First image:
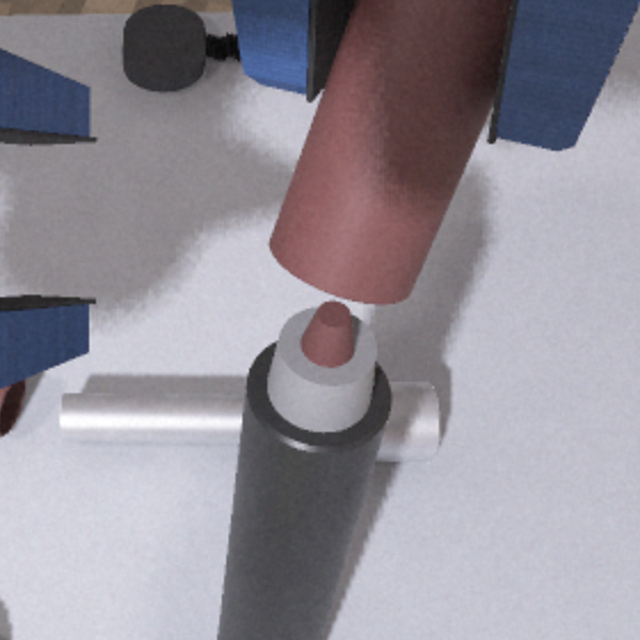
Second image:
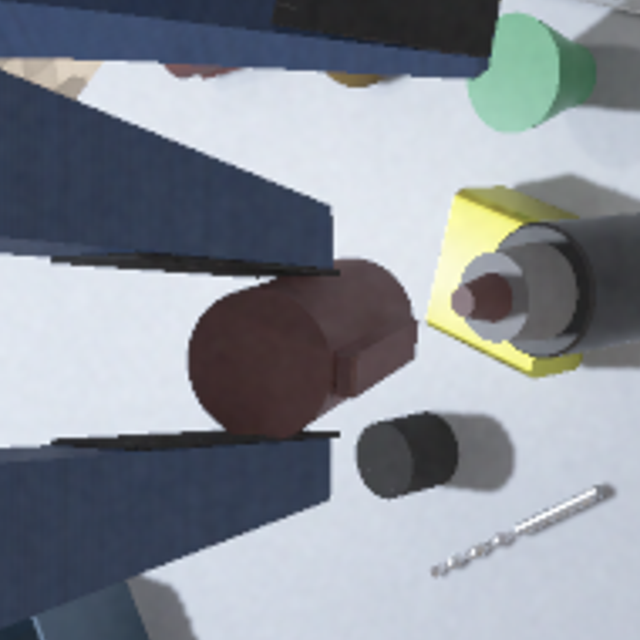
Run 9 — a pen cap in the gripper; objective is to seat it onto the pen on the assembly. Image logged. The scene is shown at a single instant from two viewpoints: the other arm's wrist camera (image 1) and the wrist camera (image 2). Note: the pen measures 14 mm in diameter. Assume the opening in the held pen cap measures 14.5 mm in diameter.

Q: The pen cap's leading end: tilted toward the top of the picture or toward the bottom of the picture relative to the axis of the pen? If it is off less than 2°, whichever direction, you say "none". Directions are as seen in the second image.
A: Up

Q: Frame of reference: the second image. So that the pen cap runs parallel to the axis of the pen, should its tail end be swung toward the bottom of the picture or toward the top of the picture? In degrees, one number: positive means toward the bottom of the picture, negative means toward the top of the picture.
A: -5

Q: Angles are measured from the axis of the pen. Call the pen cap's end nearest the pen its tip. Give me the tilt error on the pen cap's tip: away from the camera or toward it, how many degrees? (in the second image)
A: Away from the camera, 27°

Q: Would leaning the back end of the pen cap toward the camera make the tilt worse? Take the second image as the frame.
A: Yes

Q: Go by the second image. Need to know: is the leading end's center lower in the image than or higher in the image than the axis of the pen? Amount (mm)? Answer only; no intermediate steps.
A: 0 mm

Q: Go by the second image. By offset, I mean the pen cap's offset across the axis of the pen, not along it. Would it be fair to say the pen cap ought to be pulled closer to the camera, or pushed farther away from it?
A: pulled

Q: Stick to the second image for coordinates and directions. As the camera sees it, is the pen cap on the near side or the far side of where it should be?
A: the far side

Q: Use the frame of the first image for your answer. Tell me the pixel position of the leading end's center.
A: (339, 266)

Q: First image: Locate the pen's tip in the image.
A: (334, 314)

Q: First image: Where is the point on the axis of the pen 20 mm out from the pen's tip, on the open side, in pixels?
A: (356, 203)

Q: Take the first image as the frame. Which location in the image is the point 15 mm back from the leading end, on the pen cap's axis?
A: (388, 143)

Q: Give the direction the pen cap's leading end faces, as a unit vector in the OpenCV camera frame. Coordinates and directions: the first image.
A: [-0.24, 0.86, 0.44]

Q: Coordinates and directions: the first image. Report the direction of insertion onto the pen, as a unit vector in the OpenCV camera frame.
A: [0.04, 0.65, 0.76]

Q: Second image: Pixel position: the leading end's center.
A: (353, 320)

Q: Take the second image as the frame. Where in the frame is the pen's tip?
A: (461, 302)

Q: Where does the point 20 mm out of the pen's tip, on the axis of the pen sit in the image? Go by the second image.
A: (357, 317)

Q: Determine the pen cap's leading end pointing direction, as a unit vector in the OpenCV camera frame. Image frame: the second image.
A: [0.30, -0.19, 0.93]

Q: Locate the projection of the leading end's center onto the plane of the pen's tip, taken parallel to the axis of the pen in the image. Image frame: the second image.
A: (431, 308)

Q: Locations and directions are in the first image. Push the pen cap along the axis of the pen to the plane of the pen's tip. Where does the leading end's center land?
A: (322, 348)

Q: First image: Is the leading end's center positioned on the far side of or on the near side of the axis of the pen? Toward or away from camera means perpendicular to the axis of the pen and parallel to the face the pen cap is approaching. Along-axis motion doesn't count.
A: Near side
